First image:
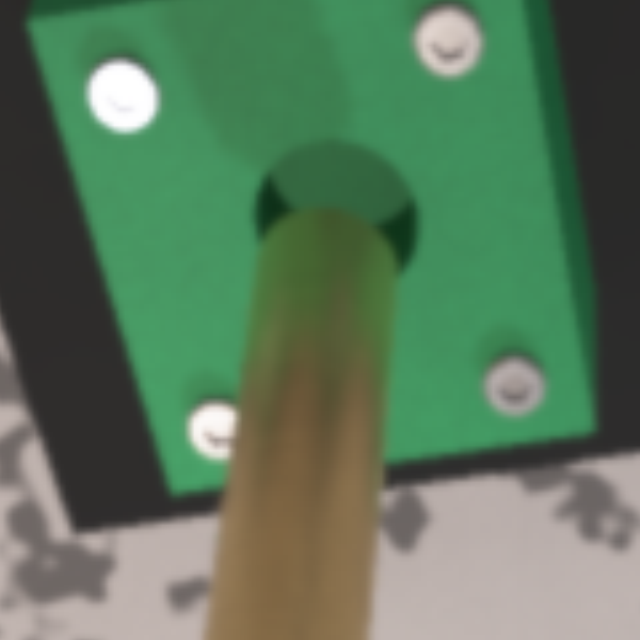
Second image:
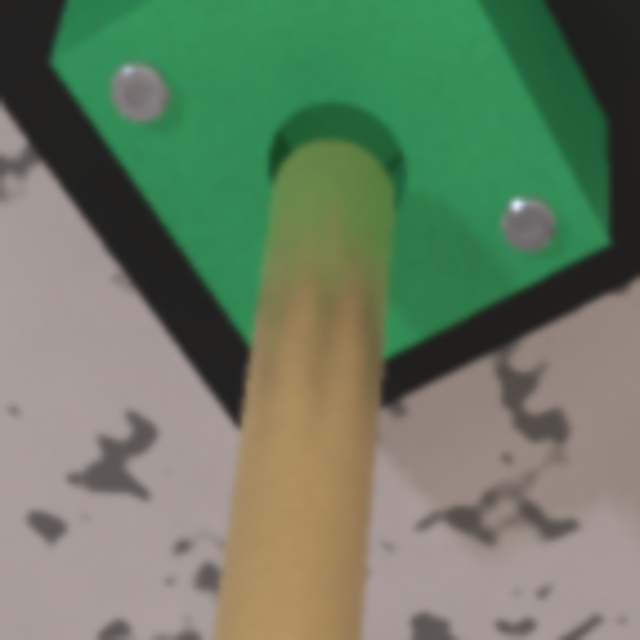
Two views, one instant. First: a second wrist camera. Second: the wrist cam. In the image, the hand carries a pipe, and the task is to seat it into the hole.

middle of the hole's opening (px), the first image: (336, 222)
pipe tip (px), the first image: (327, 277)
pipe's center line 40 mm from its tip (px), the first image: (291, 598)
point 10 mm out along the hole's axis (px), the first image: (329, 292)
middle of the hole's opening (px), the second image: (337, 171)
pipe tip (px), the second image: (334, 199)
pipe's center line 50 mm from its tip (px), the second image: (297, 550)
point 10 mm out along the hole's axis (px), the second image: (330, 230)
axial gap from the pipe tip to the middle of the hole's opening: 7 mm
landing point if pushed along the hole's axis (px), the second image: (338, 161)
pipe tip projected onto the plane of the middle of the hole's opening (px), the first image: (331, 232)
